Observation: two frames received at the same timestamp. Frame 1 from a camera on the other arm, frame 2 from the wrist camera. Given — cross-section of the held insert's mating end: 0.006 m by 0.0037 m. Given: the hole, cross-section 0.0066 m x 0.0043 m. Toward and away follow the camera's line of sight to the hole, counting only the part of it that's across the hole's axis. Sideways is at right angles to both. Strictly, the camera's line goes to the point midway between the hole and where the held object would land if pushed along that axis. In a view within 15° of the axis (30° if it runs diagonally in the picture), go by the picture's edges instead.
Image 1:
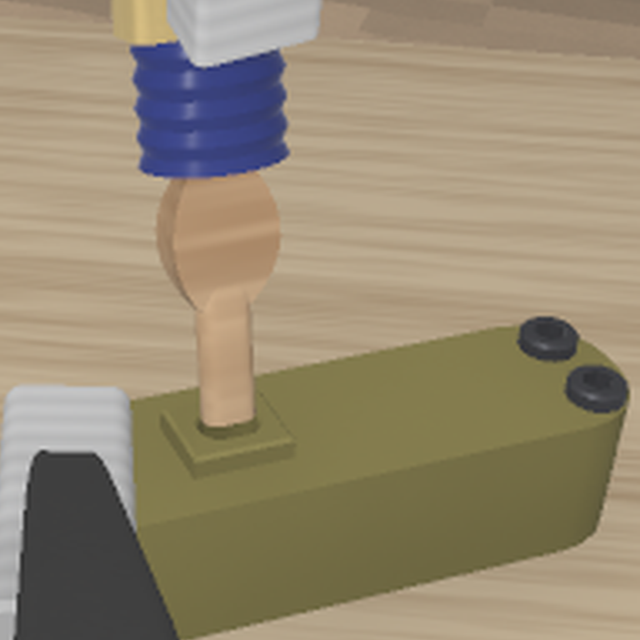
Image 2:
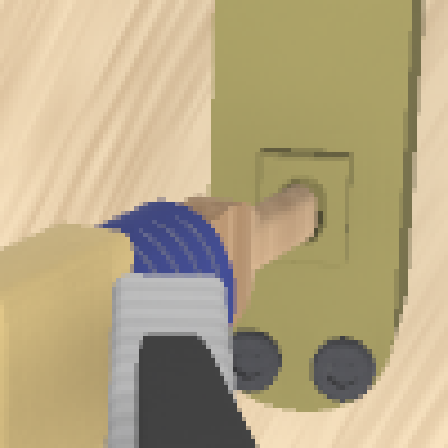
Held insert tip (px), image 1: (228, 418)
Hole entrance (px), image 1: (228, 423)
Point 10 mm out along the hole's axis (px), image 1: (235, 346)
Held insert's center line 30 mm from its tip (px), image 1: (213, 144)
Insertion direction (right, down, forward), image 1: [-0.02, 0.82, 0.57]
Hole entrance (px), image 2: (300, 210)
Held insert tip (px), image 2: (299, 212)
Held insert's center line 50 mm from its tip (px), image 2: (38, 358)
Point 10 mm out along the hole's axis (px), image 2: (286, 235)
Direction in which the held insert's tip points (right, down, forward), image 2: [0.51, -0.23, 0.83]
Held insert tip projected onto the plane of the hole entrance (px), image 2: (300, 210)
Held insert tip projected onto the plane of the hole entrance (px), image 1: (228, 423)
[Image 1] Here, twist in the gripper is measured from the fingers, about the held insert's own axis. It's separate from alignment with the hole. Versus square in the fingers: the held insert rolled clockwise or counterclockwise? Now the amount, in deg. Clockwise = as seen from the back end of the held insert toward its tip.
0 degrees
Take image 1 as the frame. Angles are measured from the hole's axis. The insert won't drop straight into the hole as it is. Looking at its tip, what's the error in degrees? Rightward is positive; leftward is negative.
+8°
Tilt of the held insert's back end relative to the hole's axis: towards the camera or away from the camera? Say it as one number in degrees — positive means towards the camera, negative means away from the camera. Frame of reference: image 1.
-14
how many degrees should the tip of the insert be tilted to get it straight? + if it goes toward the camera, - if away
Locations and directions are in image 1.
-14°
